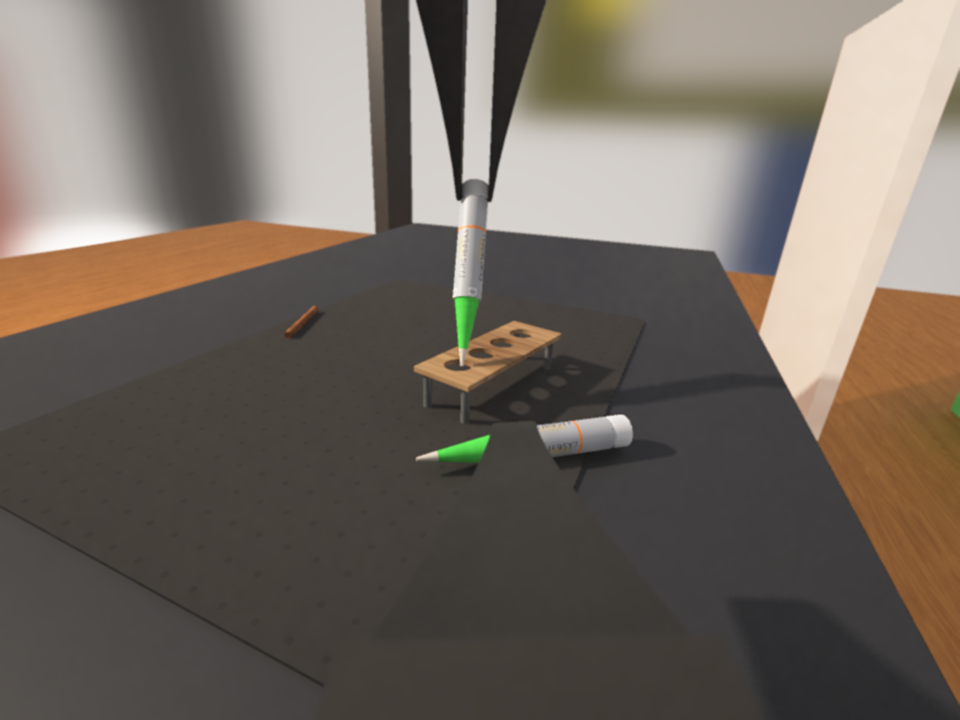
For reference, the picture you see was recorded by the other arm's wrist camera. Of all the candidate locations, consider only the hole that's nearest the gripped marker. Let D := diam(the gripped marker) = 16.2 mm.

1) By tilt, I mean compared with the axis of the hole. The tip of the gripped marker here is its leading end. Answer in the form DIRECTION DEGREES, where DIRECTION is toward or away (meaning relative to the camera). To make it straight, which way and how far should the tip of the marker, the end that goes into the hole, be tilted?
away 32
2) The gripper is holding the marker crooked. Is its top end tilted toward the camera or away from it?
away
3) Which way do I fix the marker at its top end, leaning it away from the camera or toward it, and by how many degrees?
Toward the camera, 32°
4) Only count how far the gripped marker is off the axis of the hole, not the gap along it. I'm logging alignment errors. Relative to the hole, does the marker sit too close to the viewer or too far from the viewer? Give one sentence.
It sits too close to the viewer.
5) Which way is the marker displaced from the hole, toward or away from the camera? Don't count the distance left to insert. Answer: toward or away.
toward
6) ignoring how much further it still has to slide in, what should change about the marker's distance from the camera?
make it farther
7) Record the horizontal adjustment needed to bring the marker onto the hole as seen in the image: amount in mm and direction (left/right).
2.1 mm left
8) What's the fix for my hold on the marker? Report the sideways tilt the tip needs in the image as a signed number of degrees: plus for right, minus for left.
3°
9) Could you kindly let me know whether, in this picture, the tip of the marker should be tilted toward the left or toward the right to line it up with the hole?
The tip should be tilted toward the right.
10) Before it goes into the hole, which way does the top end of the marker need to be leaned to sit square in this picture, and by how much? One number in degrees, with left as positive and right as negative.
3°
